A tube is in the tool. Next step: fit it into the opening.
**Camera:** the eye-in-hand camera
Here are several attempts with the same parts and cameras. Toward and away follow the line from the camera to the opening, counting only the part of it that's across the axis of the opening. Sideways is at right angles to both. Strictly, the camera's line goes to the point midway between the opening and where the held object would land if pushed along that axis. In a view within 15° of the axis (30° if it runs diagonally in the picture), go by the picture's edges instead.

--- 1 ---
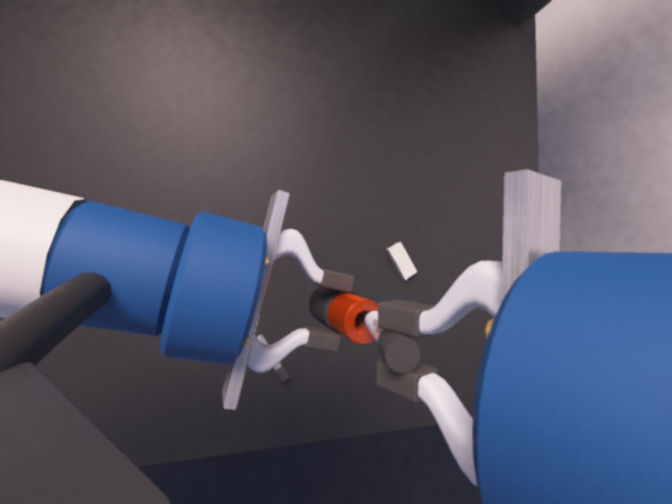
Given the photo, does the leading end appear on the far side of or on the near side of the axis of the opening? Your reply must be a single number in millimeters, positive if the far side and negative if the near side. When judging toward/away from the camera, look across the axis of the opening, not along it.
1.9
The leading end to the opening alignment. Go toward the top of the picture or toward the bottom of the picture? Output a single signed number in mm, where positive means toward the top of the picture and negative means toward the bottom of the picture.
-2.6
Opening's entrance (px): [365, 322]
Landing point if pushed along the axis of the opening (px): [370, 318]
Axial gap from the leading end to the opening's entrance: 3.9 mm

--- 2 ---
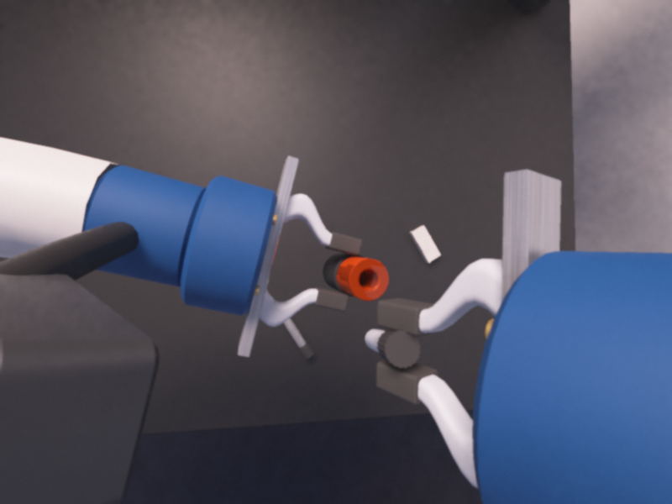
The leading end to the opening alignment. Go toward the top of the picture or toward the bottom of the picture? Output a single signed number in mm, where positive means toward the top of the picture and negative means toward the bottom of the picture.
24.2
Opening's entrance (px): [369, 279]
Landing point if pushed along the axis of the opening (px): [366, 332]
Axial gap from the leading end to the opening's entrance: 11.8 mm

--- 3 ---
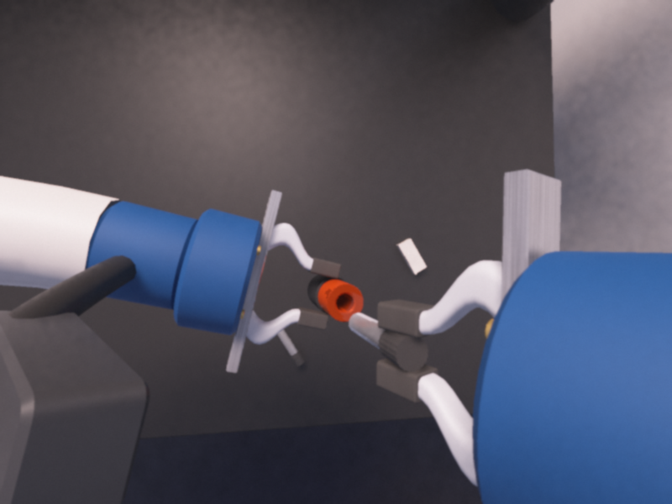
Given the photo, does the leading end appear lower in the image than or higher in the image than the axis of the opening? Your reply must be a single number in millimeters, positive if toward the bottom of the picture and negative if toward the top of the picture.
4.1
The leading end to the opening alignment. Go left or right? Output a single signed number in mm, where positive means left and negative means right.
-2.5
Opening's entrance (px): [345, 303]
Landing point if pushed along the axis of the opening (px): [341, 310]
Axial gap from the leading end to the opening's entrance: 29.9 mm
